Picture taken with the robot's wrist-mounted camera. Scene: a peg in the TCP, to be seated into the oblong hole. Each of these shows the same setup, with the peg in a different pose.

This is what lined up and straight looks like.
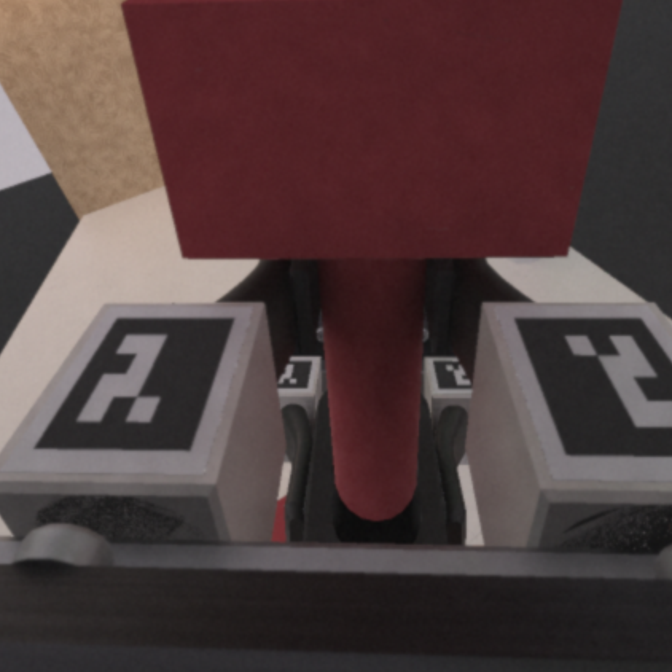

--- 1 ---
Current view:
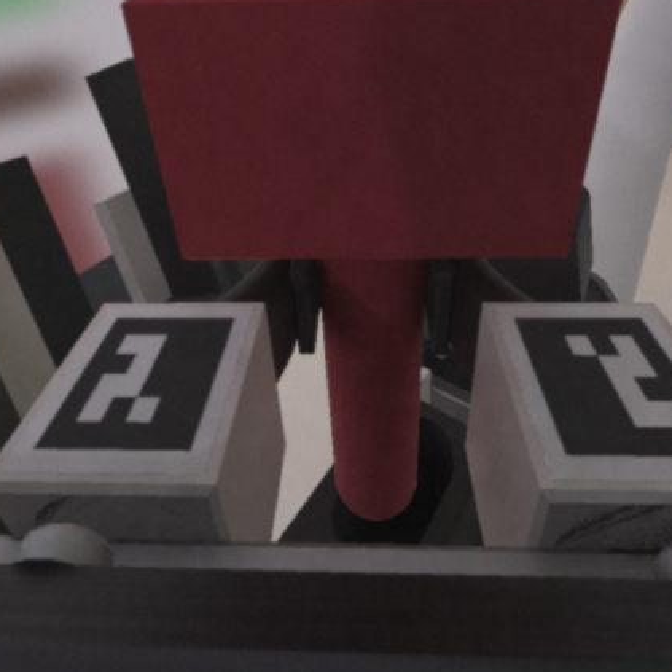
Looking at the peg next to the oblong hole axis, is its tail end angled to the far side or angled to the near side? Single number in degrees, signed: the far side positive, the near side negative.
-6.9

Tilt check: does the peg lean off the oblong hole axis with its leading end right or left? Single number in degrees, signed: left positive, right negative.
6.3

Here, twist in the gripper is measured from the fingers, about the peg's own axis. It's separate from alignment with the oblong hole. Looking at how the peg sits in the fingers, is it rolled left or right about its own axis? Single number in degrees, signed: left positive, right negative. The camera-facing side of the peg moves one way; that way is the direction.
0.0

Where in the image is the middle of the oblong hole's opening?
(395, 483)

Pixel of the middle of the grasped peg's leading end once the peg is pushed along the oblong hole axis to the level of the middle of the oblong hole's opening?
(381, 472)

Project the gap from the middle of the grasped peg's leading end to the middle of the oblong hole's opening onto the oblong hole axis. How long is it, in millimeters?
11 mm

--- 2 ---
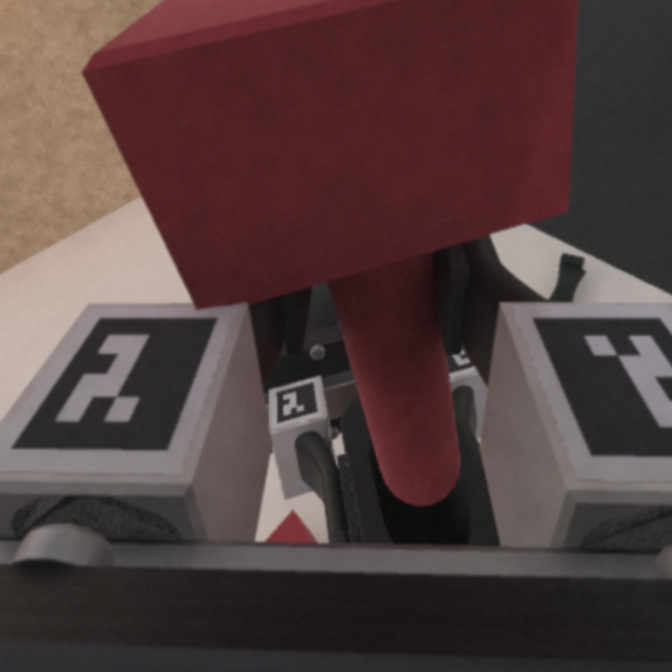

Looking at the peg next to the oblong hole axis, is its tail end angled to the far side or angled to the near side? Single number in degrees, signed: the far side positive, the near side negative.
-1.5

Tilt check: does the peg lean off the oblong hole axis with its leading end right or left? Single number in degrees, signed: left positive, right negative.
-4.7

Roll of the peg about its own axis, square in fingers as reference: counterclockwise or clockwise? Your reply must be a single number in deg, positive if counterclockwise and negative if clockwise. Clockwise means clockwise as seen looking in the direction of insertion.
12.9

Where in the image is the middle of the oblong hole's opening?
(415, 470)

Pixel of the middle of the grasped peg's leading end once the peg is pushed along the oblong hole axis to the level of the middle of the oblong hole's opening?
(411, 459)

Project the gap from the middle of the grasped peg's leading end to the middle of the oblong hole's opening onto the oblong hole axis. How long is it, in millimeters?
13 mm

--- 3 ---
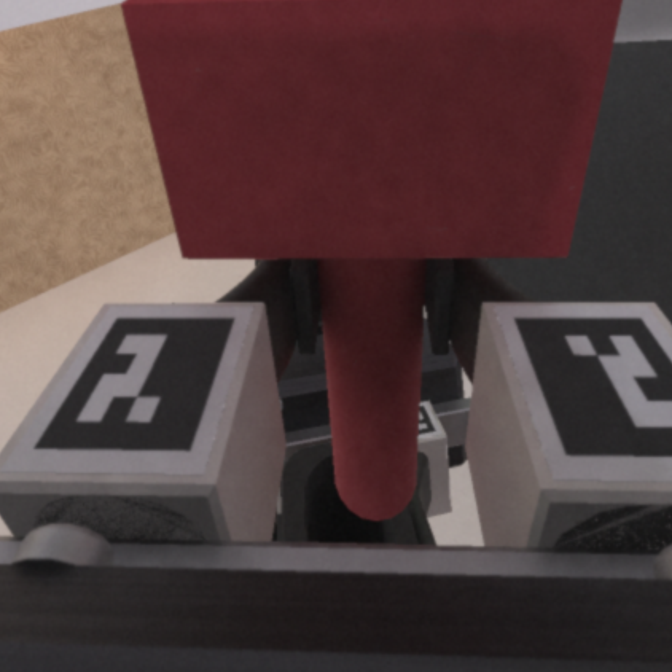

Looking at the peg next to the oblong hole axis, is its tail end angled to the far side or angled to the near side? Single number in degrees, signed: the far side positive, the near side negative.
-8.5

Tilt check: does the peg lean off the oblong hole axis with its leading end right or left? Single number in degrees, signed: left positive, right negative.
0.1

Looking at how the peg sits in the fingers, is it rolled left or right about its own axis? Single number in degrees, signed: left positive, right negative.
0.0

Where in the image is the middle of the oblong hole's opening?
(348, 525)

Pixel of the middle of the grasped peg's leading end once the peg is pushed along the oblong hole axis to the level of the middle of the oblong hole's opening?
(377, 508)

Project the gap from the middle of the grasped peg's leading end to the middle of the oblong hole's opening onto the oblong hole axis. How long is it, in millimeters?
21 mm

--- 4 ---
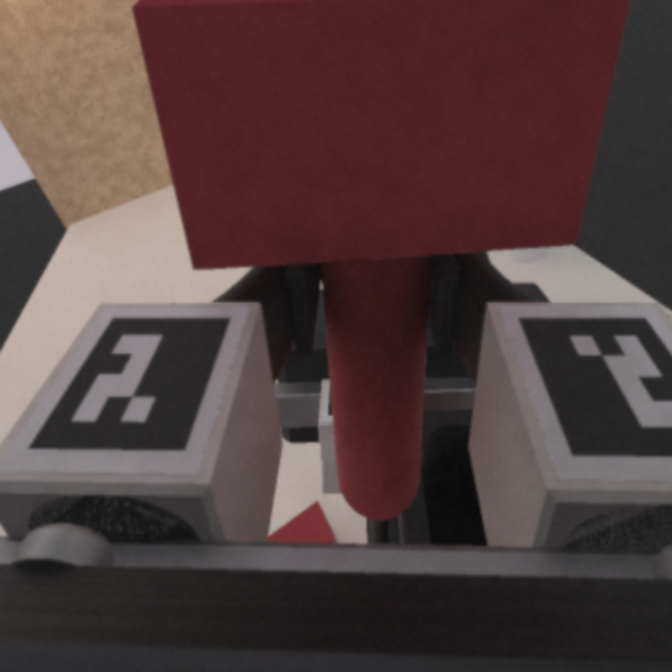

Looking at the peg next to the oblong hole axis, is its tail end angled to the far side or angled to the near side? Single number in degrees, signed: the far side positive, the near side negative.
0.0

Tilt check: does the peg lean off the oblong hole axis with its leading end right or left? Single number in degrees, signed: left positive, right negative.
0.0

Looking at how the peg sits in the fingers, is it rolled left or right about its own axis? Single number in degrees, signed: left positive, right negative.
-5.0

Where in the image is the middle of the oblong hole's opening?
(471, 505)

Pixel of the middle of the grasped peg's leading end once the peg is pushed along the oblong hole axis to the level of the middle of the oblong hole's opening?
(375, 466)

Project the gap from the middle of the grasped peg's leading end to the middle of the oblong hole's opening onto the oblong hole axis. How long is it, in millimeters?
11 mm

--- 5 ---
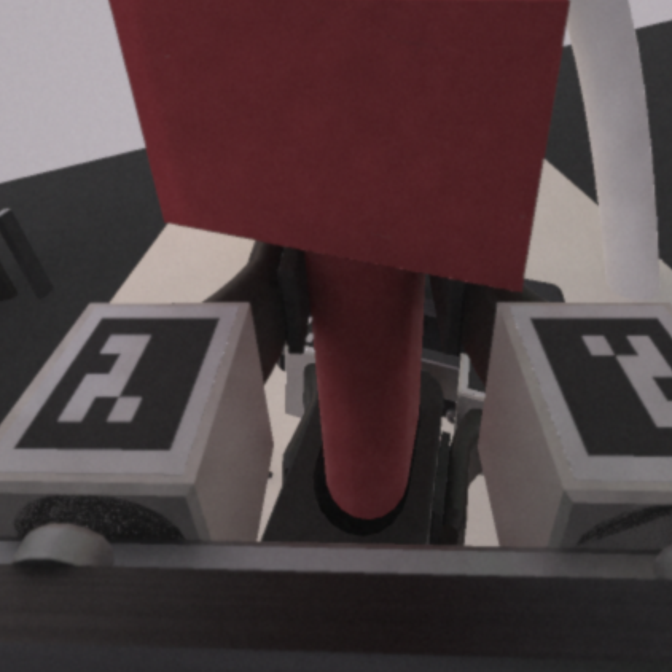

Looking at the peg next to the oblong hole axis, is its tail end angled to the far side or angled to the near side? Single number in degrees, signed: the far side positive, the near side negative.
0.0

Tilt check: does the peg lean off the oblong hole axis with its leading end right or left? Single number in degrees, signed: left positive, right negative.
0.0

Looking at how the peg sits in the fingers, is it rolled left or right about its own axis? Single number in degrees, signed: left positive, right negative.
15.9

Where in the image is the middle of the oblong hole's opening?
(370, 440)

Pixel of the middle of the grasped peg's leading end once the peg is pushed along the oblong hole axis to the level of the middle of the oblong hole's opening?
(375, 438)

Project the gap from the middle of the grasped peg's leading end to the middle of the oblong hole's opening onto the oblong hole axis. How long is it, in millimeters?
1 mm

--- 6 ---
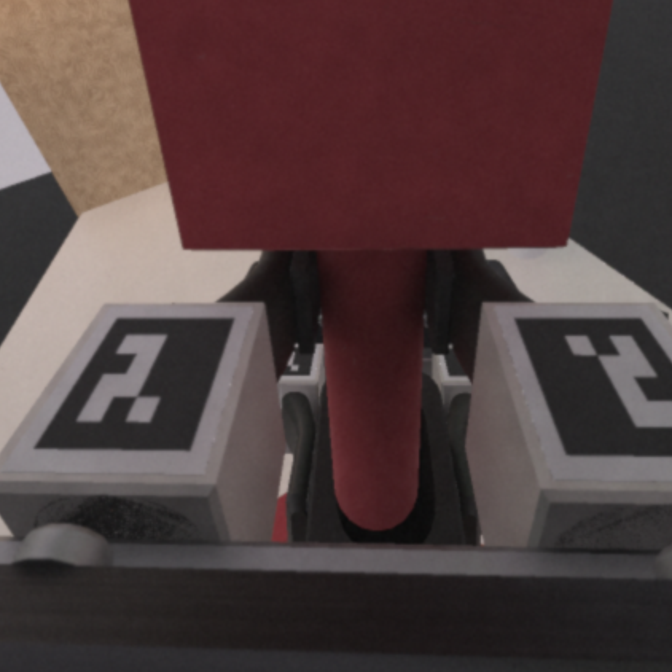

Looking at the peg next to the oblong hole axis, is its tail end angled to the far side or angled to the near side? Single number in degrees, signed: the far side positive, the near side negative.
1.9

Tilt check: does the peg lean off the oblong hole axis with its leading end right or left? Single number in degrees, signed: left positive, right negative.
-0.1

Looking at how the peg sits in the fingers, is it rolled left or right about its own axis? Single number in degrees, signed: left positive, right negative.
0.0

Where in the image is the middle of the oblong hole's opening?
(384, 456)

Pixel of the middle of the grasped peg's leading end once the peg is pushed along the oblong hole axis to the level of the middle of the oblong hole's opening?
(375, 447)

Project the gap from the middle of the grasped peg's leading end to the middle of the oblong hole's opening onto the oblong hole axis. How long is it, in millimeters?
1 mm

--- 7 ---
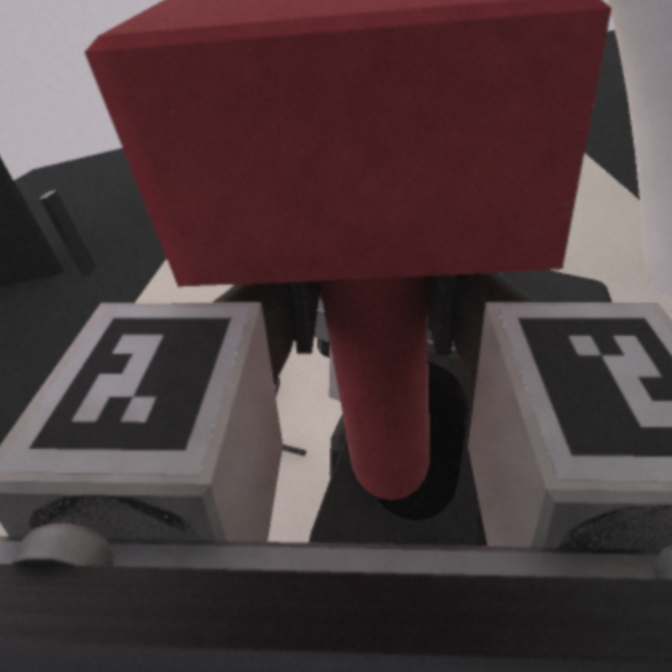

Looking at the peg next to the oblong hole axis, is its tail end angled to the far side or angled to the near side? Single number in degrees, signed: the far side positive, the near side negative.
-2.8

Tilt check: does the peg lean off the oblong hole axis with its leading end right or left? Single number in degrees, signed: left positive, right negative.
-1.9

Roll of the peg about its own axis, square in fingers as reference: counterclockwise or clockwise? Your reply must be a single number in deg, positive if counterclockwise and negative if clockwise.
0.1

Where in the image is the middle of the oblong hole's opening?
(418, 428)

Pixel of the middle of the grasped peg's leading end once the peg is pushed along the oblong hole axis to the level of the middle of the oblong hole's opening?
(388, 421)

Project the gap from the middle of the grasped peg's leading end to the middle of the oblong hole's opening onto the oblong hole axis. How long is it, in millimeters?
1 mm
